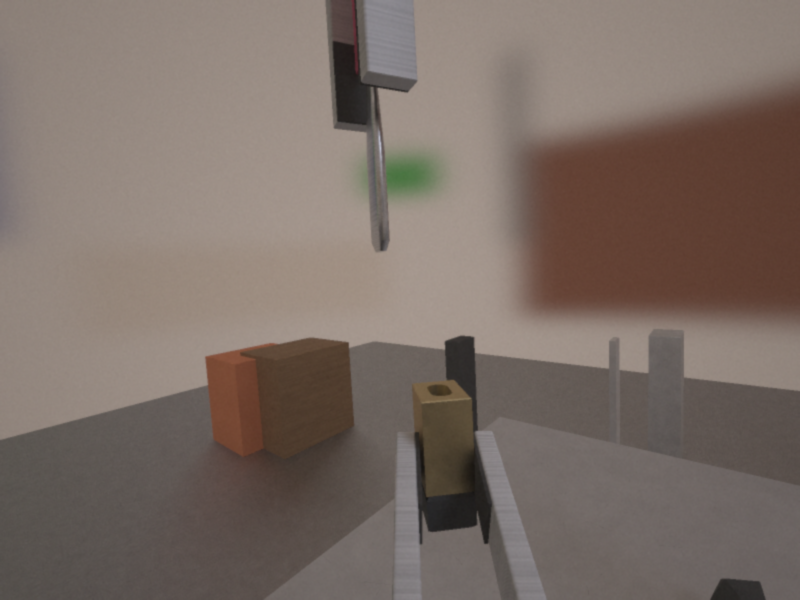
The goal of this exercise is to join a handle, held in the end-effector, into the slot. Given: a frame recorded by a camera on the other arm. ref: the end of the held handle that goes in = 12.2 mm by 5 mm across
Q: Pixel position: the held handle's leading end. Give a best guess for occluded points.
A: (381, 251)
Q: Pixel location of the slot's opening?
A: (439, 390)
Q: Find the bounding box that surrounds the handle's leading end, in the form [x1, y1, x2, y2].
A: [375, 250, 386, 252]
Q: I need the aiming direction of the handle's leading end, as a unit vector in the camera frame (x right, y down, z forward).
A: [0.05, 1.00, 0.05]
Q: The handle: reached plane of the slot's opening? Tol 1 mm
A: no
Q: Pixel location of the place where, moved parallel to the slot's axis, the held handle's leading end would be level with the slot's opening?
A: (389, 389)
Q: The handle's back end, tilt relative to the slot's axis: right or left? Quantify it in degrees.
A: 0°
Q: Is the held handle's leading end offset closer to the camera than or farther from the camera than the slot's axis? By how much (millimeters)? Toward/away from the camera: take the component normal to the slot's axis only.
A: 4.2 mm farther
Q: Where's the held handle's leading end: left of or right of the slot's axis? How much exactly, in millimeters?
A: 20.7 mm left
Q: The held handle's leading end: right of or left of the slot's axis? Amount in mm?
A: 20.7 mm left
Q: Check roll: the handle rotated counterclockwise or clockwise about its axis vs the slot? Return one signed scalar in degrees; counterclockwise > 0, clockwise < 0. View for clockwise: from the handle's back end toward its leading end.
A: 18
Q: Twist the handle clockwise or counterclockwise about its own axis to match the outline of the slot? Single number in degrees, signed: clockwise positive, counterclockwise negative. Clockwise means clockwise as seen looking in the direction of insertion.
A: 18
